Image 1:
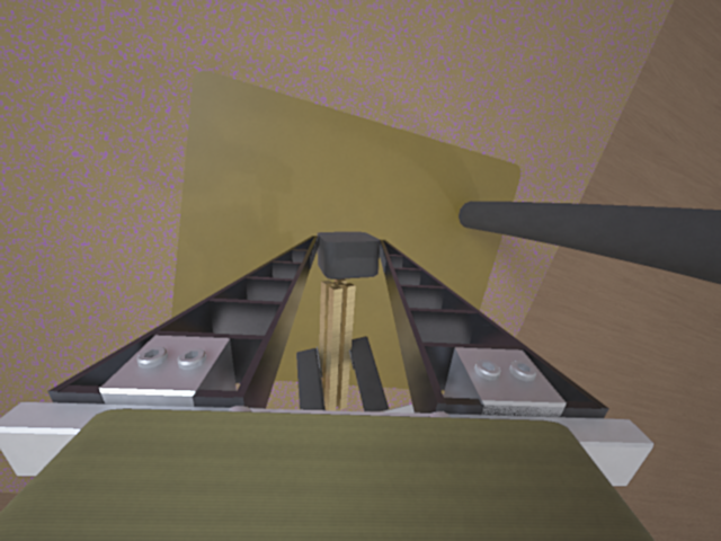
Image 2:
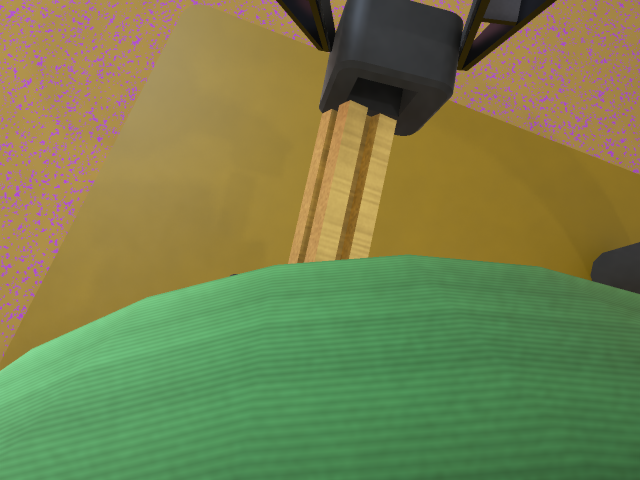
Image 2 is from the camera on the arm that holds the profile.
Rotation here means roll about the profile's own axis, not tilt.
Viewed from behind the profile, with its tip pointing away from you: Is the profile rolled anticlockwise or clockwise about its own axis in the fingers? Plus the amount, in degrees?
26° clockwise
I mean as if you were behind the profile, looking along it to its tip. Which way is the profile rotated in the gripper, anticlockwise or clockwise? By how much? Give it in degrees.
26° clockwise
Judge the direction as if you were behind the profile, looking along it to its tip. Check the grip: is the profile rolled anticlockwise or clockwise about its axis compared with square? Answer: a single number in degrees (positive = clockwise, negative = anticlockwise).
26
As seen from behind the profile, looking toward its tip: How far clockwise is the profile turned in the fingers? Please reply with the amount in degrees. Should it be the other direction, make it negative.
26
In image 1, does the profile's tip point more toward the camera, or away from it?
Toward
